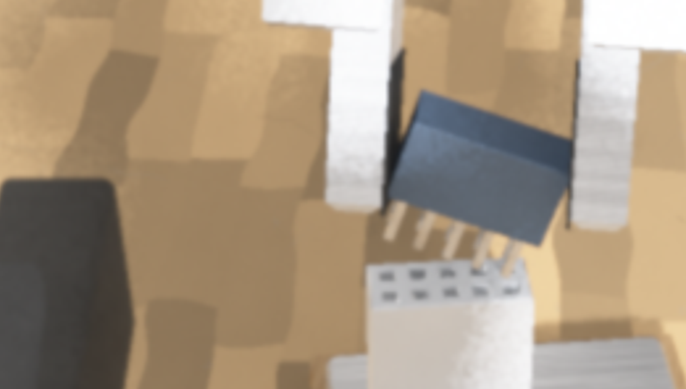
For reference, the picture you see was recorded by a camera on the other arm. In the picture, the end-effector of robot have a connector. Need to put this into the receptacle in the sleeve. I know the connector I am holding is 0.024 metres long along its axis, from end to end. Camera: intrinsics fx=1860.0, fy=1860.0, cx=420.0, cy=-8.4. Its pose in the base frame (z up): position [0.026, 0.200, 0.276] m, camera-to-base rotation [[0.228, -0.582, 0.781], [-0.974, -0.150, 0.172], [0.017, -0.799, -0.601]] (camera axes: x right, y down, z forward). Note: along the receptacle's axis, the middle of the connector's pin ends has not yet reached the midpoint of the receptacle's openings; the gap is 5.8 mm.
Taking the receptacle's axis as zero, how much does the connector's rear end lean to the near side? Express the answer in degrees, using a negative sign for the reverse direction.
-2

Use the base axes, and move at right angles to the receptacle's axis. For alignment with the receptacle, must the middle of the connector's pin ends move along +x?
no

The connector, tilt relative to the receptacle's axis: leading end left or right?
left

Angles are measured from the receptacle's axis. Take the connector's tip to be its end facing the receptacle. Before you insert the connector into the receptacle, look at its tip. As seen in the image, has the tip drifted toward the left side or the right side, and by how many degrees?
The left side, 18 degrees

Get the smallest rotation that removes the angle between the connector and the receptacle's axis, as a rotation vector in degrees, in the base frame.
[-17, -6, 2]

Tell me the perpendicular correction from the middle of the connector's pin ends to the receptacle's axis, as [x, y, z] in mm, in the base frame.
[-1.8, -0.7, 0.2]

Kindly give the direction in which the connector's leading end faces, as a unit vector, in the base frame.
[-0.20, 0.26, -0.95]

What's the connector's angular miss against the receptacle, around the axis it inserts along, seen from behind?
12 degrees clockwise

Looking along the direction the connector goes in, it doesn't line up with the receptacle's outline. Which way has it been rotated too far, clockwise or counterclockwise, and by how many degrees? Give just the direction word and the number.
clockwise 12

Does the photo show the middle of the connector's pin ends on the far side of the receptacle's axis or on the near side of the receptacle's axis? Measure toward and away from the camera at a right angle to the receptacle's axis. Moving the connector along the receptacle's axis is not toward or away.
far side

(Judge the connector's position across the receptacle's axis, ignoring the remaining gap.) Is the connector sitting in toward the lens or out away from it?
out

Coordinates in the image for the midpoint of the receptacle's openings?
(449,281)

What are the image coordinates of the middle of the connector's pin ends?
(448,247)

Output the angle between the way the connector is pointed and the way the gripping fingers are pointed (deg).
26°

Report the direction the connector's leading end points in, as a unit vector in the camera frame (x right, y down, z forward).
[-0.31, 0.83, 0.46]

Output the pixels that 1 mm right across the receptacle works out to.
6.0

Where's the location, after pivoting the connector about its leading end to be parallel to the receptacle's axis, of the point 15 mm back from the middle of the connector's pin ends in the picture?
(449,173)

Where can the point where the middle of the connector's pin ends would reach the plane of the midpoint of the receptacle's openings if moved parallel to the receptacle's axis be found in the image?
(447,274)
